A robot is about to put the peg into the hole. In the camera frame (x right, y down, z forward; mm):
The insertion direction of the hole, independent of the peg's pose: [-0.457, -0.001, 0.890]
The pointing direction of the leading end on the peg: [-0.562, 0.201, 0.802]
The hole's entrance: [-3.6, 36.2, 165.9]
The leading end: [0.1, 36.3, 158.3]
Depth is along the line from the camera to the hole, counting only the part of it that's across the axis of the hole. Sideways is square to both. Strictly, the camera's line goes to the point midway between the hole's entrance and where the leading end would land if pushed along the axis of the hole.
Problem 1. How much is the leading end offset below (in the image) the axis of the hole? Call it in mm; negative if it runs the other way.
0.1
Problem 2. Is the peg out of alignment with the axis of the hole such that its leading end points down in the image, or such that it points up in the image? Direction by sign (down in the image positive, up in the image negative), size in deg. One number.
14
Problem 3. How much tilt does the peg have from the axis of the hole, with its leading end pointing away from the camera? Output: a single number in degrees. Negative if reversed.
-2
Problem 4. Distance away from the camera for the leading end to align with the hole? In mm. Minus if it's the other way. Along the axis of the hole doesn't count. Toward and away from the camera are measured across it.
0.1
